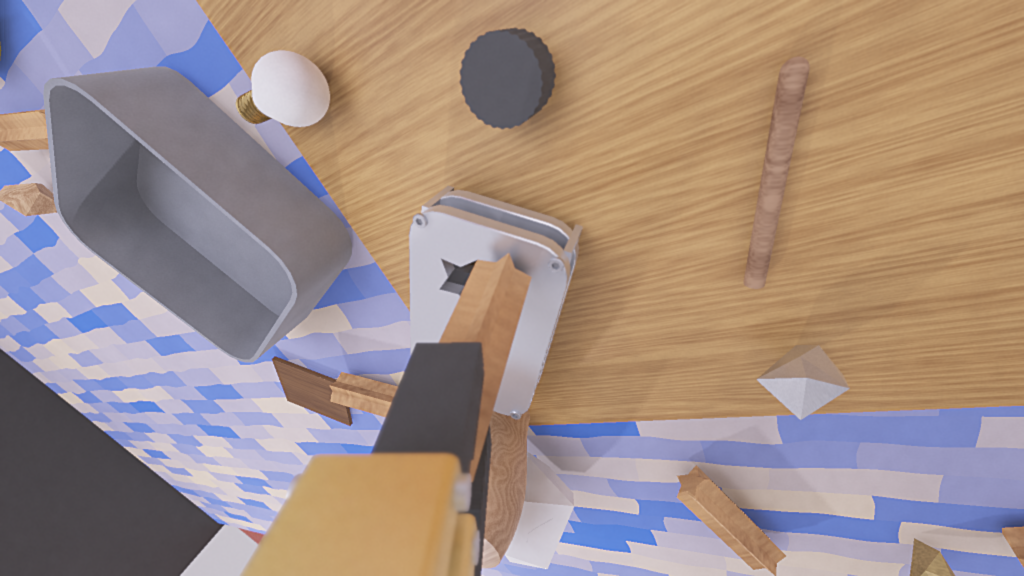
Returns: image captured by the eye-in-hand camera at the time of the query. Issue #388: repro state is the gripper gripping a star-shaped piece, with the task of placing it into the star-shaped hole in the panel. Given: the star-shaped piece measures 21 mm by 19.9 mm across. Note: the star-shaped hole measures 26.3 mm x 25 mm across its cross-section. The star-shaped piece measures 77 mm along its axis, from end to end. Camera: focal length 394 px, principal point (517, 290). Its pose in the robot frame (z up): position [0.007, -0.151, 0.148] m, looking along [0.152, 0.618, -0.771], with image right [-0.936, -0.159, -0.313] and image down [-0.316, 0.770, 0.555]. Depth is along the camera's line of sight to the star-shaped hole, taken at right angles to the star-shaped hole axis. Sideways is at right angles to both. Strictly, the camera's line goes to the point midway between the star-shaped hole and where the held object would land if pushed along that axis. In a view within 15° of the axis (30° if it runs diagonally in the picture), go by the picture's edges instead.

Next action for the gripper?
Tilt the star-shaped piece's tail end 8° left and 2° towards the camera, pivoting on its leading end. Roll it 12° clockwise, as seen from its tail end. Move the star-shaped piece 10 mm left and 18 mm away from the camera. Then slide it straight in.

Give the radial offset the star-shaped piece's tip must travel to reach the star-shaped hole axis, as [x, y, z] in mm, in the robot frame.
[16.1, 13.0, 0.0]

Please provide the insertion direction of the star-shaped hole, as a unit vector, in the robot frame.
[0.00, 0.00, -1.00]

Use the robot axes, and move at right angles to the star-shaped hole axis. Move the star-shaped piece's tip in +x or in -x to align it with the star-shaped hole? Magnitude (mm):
+x, 16 mm

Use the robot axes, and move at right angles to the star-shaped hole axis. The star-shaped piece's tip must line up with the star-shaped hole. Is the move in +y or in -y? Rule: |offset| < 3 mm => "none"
+y

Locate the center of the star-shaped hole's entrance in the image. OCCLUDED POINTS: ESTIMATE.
(464, 282)

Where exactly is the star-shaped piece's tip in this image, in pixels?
(503, 273)

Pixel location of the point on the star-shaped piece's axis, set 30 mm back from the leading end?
(481, 331)

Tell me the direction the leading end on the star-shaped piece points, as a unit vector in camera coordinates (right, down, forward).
[0.21, -0.66, 0.73]

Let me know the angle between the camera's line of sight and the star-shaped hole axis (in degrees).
43°

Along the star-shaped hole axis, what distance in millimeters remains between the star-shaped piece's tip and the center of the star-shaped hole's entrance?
3 mm

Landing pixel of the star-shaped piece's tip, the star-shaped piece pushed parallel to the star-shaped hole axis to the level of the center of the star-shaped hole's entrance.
(505, 269)

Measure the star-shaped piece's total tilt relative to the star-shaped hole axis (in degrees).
9°
